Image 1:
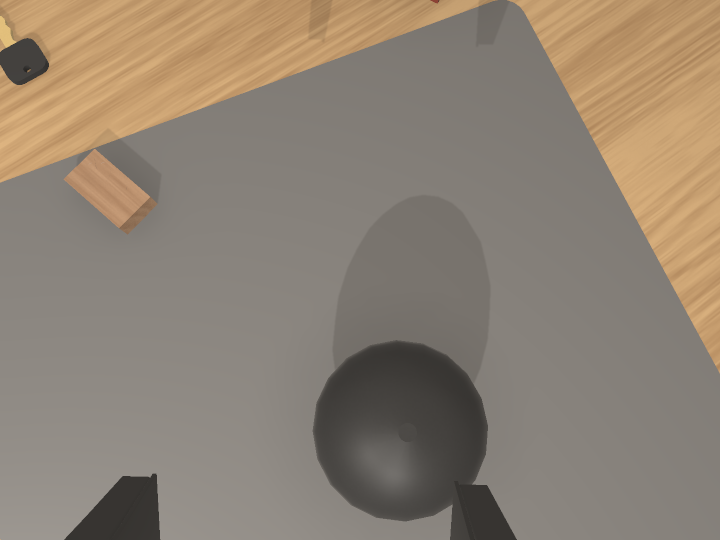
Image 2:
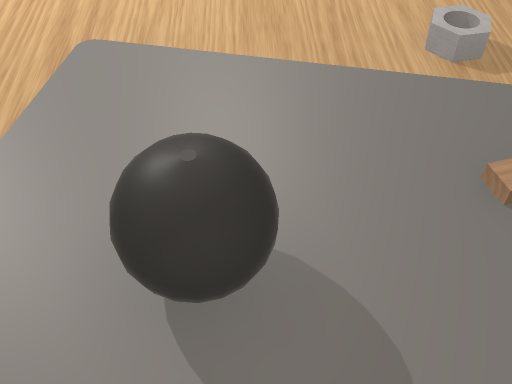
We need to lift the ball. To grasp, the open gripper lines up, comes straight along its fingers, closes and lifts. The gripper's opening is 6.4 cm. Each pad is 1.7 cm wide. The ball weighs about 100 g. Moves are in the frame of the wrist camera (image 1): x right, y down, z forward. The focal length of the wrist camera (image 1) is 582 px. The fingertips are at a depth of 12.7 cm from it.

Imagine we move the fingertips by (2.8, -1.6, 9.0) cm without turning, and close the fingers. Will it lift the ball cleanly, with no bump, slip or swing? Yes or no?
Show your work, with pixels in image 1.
Open fingertips: (316, 367) and (487, 371)
Their height above the table: 5.5 cm
Way in: clear.
The fingers overlap it by 1.8 cm from their tips.
They meet a corner or a slope.
That's too steep for friction to hold.
Answer: No

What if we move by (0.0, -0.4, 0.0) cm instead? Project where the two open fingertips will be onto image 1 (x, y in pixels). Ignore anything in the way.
(158, 488) and (451, 496)

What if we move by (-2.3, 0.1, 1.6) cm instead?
(86, 485) and (347, 492)

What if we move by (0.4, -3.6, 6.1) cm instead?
(235, 318) and (433, 324)

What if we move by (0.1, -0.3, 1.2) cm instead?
(180, 472) and (447, 479)
